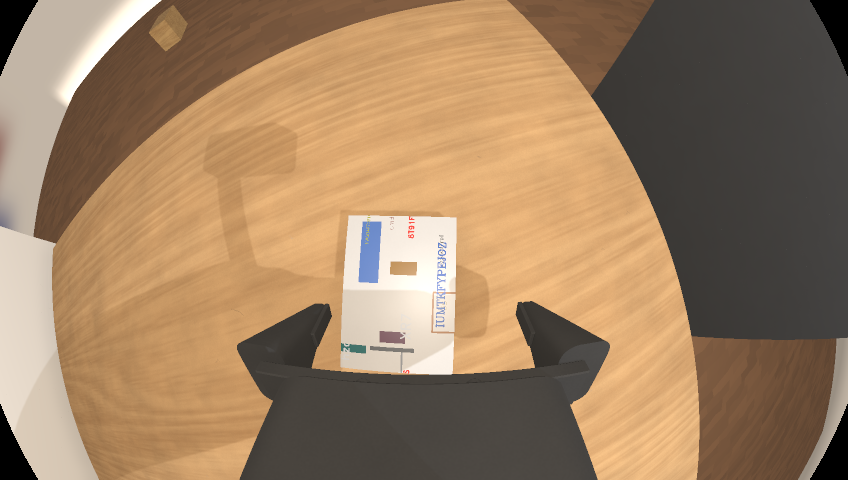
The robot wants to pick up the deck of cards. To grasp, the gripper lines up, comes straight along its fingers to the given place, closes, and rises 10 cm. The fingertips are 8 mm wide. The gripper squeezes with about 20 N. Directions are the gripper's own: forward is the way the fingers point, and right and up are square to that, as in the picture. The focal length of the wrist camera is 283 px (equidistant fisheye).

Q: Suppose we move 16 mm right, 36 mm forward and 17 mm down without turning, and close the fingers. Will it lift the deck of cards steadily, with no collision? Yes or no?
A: No

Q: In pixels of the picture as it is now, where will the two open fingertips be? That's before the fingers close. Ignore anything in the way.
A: (376, 297) and (521, 294)

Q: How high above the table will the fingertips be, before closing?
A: -6 mm

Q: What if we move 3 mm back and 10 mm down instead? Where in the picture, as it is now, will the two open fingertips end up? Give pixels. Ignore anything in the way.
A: (333, 329) and (514, 327)

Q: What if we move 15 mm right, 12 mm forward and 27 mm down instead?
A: (371, 335) and (528, 330)

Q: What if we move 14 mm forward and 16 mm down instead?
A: (343, 317) and (505, 316)
